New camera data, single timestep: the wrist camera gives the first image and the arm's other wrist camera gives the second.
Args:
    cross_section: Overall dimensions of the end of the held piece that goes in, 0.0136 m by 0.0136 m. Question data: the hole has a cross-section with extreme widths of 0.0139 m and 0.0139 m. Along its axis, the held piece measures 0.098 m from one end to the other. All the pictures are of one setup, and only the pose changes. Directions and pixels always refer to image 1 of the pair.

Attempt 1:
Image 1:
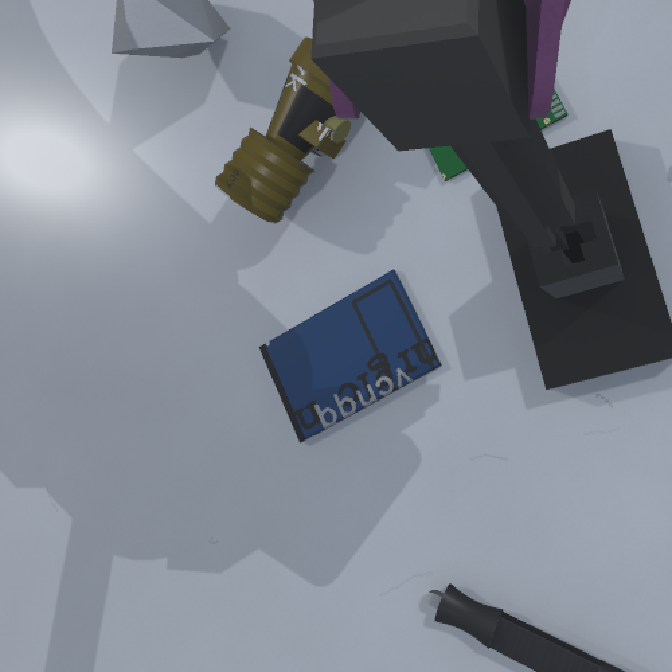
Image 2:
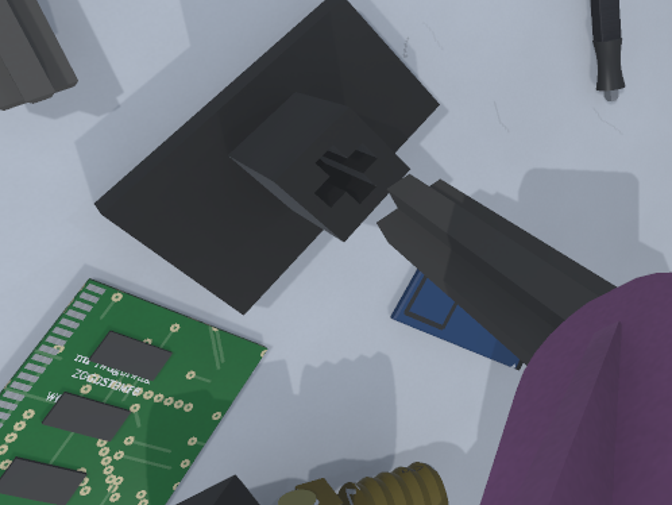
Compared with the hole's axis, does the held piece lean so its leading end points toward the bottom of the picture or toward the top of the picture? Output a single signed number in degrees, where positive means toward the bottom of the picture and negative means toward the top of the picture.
+5

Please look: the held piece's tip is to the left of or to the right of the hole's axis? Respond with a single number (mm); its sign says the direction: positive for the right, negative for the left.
-1.9

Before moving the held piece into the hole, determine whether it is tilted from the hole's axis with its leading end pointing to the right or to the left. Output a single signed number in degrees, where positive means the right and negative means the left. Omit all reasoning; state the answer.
+2

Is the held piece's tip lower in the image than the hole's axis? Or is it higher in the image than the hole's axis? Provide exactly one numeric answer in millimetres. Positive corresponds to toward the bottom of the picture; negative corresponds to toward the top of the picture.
+0.4

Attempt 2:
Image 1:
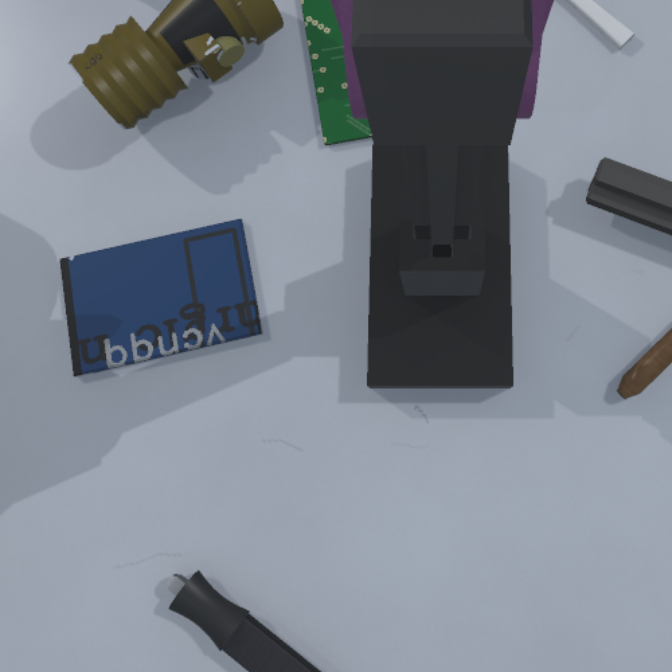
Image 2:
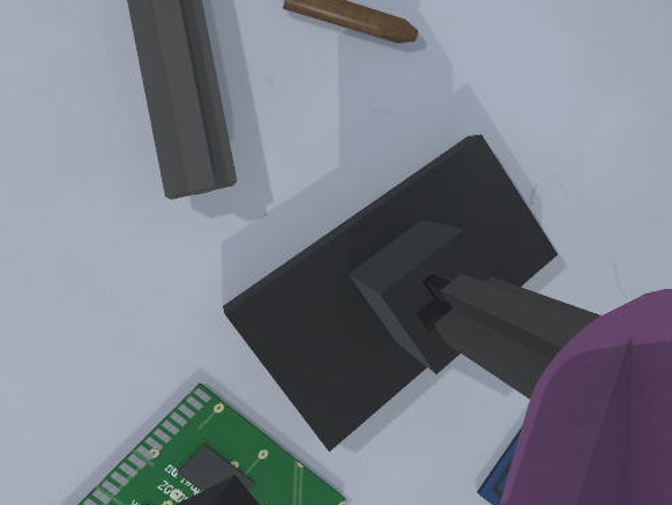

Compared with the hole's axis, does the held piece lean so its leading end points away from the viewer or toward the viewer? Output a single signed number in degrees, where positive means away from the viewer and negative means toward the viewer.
0

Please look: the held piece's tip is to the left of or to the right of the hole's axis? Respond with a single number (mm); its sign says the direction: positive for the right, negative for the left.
0.0

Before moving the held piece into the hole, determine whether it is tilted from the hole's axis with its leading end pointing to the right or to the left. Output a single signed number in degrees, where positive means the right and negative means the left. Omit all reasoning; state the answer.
0

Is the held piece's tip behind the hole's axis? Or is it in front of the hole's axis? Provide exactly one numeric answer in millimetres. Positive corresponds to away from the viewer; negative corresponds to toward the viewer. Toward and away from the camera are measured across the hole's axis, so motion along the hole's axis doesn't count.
0.0

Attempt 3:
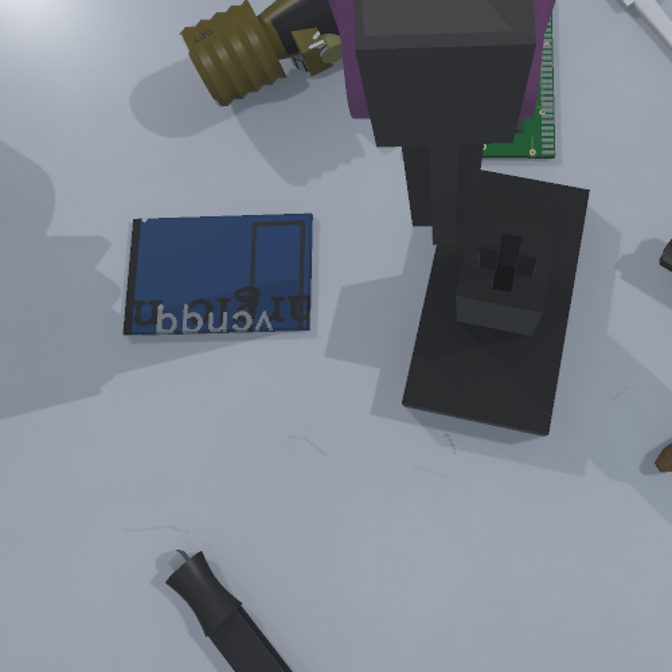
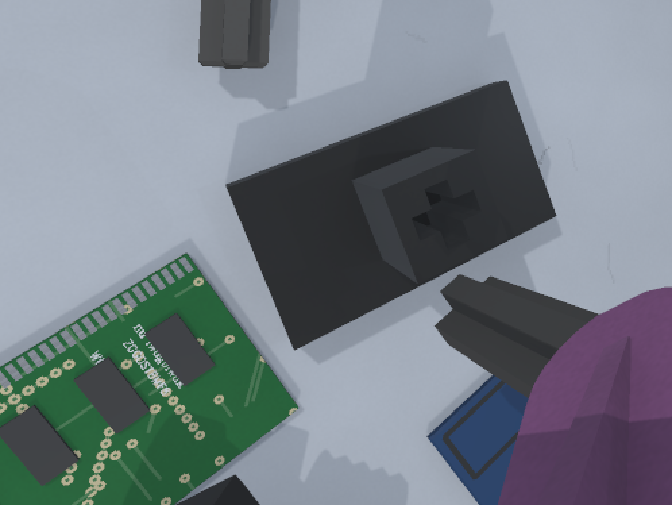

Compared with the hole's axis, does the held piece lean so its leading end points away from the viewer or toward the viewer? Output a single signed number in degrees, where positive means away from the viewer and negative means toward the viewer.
+2

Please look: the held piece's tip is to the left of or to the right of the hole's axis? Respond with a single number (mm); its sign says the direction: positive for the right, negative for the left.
-15.5

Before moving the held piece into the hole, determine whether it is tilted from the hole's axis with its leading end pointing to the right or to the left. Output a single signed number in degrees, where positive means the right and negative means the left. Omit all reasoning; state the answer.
-2

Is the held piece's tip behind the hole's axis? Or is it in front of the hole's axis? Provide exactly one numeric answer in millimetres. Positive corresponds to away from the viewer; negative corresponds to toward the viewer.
+7.5

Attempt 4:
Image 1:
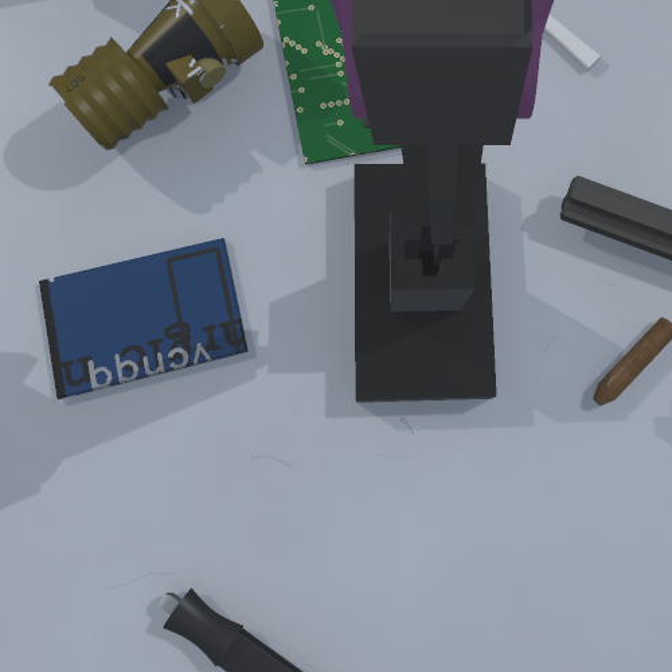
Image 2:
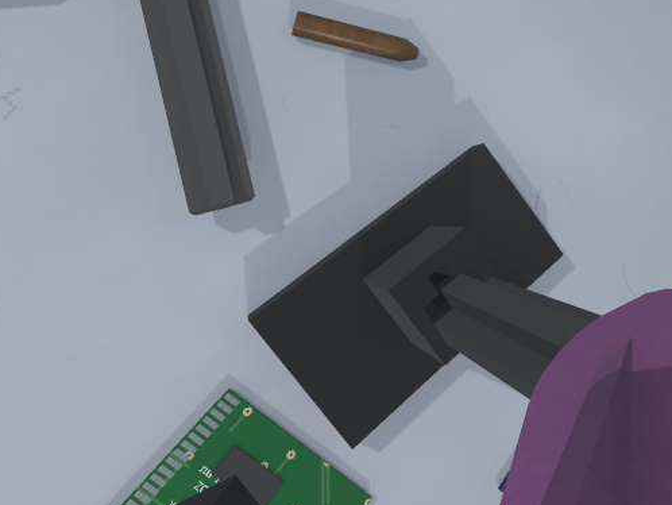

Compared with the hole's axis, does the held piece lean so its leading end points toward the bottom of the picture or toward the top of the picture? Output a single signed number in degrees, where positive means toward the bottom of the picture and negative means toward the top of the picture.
0

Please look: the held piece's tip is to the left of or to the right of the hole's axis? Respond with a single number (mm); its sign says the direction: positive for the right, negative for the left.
+1.1

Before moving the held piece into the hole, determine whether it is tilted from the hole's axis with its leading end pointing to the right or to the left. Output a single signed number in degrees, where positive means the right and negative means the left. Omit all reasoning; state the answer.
+4

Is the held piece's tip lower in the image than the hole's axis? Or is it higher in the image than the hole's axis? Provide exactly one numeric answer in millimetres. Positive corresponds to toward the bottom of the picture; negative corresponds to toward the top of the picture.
-2.8

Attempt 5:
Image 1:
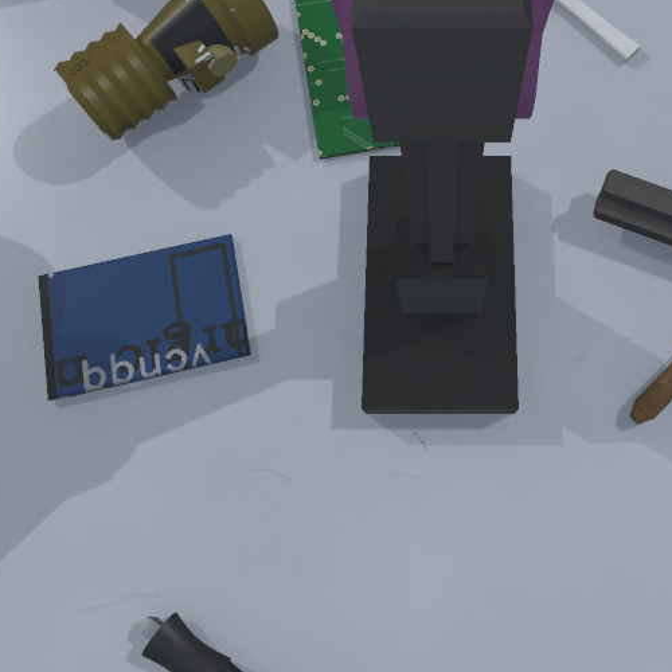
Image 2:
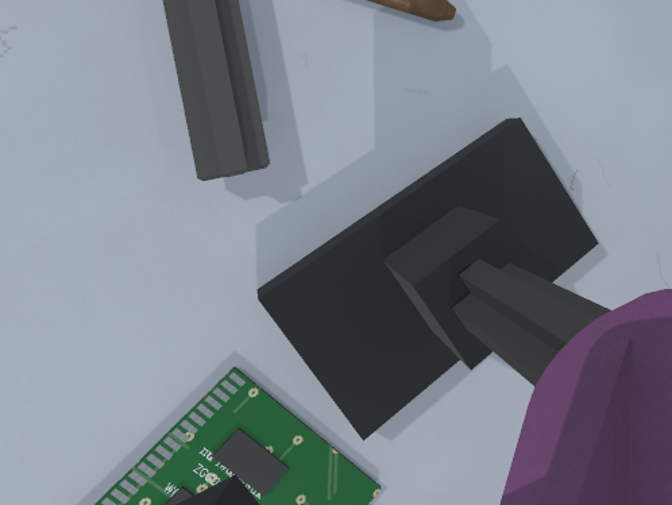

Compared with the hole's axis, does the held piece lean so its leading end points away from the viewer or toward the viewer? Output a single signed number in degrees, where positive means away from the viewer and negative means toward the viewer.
0

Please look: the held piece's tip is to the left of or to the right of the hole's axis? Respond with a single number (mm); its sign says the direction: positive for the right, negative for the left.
0.0

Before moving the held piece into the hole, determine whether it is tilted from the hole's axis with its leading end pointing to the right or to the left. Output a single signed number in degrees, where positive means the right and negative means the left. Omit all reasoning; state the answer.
0

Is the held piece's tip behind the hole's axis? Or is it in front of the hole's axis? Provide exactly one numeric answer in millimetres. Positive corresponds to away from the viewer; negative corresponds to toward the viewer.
+0.1

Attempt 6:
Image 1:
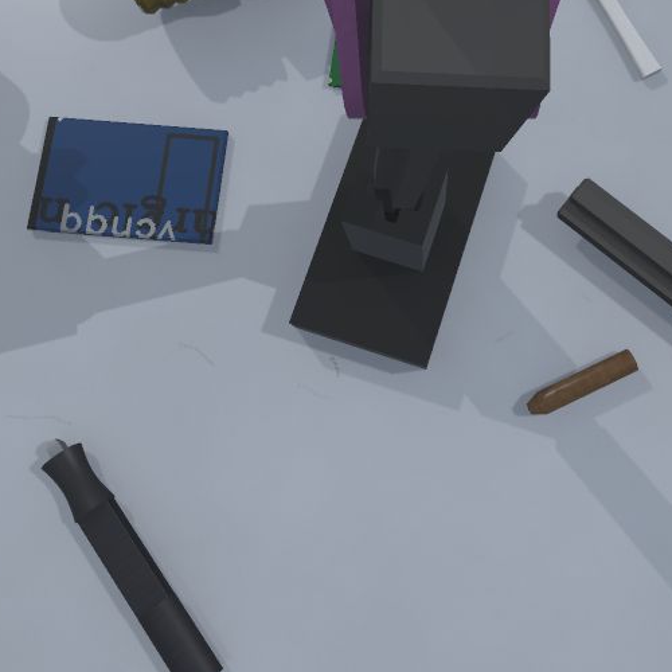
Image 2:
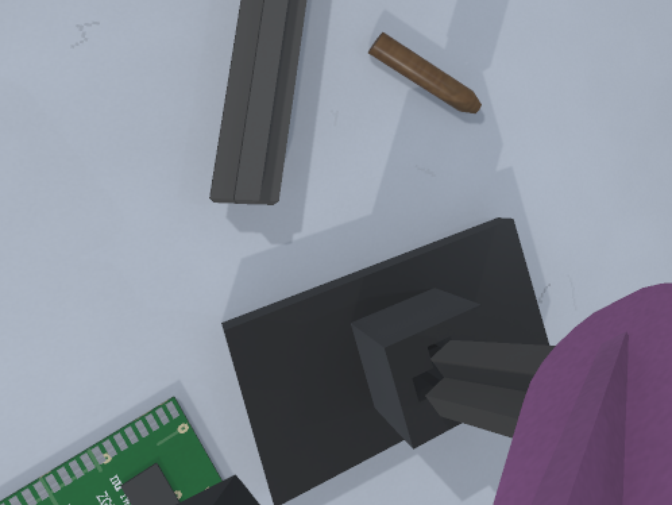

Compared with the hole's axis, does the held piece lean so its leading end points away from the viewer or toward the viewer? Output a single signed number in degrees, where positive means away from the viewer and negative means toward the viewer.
+7

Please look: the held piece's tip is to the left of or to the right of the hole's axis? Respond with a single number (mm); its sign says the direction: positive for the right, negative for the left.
+2.4

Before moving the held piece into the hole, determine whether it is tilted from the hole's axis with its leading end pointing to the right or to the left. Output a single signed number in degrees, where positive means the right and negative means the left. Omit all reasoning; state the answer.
-5
